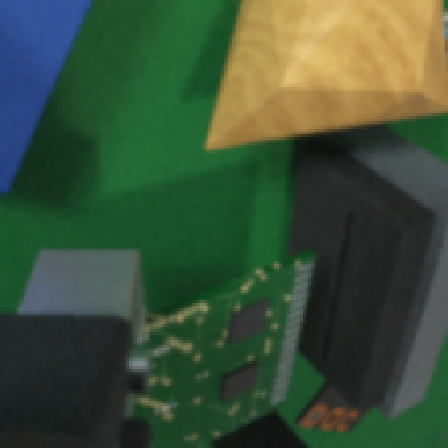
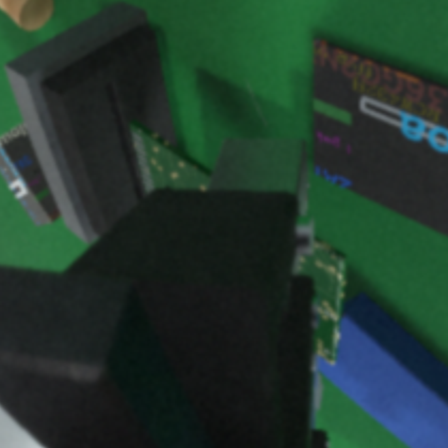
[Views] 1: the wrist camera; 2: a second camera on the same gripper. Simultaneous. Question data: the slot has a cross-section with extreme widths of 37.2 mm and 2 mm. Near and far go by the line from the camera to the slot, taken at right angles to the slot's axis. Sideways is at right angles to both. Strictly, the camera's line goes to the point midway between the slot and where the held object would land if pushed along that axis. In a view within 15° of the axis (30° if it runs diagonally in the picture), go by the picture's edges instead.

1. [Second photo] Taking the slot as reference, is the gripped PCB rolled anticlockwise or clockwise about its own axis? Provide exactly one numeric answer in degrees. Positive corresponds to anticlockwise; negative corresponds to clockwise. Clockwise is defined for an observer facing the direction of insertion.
0
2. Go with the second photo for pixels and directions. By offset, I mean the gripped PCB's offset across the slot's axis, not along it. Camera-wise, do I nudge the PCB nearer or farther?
farther
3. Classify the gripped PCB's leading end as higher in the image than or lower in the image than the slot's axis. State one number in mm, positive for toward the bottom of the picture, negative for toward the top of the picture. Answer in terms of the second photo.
5
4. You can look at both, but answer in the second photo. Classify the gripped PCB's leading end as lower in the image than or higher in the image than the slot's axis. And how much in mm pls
lower, 5 mm
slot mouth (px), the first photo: [334, 291]
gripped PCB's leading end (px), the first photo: [296, 333]
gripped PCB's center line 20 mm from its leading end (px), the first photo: [206, 376]
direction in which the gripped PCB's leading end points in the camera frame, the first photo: [0.85, -0.27, 0.46]
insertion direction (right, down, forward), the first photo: [0.88, -0.28, 0.39]
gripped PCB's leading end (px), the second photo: [146, 183]
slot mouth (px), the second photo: [126, 147]
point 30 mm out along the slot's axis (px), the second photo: [214, 198]
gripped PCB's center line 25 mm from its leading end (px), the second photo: [223, 239]
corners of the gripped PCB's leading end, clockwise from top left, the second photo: [128, 122], [134, 118], [162, 233], [157, 236]
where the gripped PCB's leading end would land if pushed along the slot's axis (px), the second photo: [110, 159]
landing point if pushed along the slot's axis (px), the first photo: [353, 307]
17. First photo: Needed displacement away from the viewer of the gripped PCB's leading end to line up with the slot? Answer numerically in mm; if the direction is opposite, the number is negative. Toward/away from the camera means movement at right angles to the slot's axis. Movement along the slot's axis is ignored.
4
